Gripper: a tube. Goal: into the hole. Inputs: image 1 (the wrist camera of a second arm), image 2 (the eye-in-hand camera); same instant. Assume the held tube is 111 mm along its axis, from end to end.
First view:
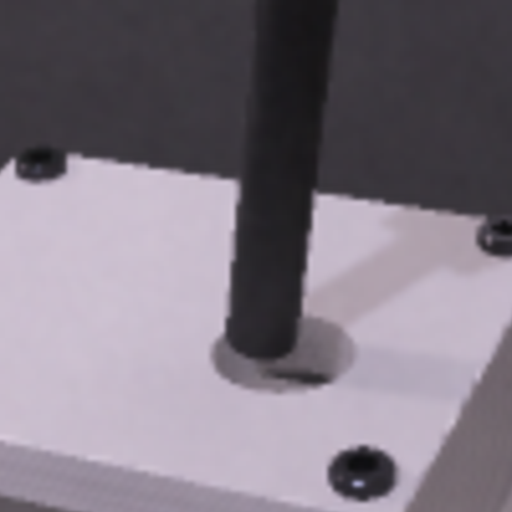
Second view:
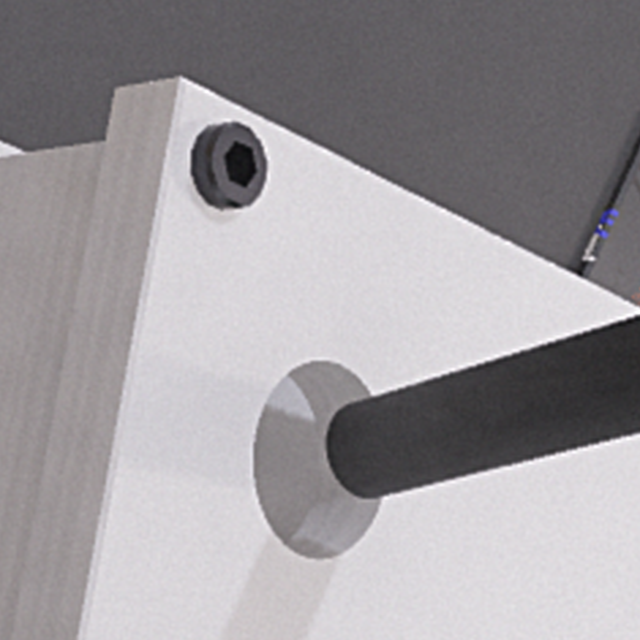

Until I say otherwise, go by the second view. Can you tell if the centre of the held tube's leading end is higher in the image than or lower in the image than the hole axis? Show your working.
Leading end at (364, 450), hole at (323, 459)
Gap along the axis ≈ 2.6 mm
Pushed straight in, it lands at (341, 450)
Its miss has a component of 9.4 px toward the top of the picture
Scale that way ≈ 12.08 px/mm
Offset = 9.4 / 12.08 = 0.8 mm
Answer: higher
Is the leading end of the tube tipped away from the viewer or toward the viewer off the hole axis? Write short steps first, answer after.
Leading end at (364, 450)
20 mm back along its center line: (533, 403)
If it were straight, that would be at (563, 451)
The difference has a component of 24.2 px toward the viewer
At about 7.83 px/mm, that's 24.2 / 7.83 = 3.1 mm
Its tail end leans asin(3.1 / 20) = 9° that way, so its leading end points away from the viewer
Answer: away
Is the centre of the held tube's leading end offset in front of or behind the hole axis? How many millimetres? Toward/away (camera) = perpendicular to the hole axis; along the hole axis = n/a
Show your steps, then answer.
The second view: leading end at (364, 450), hole at (323, 459)
The first view: leading end at (261, 334), hole at (283, 352)
Let g be the gap along the axis, d the offset away from the second view's camera, and s the offset downward in the second view
s ≈ -0.8 mm
In the second view it looks 3.4 mm out along the axis: 0.74 g + 0.68 d = 3.4
In the first view it looks -2.3 mm across the axis (right is positive): -0.98 d + 0.19 s = -2.3
Solving: g = 2.6 mm, d = 2.2 mm
Answer: 2.2 mm behind
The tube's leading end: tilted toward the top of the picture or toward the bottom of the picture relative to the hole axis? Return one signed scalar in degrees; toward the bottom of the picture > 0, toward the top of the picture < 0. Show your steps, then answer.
Leading end at (364, 450)
20 mm back along its center line: (533, 403)
If it were straight, that would be at (563, 451)
The difference has a component of 46.9 px toward the top of the picture
At about 13.27 px/mm, that's 46.9 / 13.27 = 3.5 mm
Its tail end leans asin(3.5 / 20) = 10° that way, so its leading end points toward the bottom of the picture
Answer: +10
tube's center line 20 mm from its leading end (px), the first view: (275, 199)
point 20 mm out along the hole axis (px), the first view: (275, 196)
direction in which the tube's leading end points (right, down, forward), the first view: [-0.04, 0.77, 0.63]
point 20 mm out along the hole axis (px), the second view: (518, 461)
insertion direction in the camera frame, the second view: [-0.76, 0.04, 0.64]
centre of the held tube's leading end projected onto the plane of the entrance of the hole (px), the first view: (262, 354)
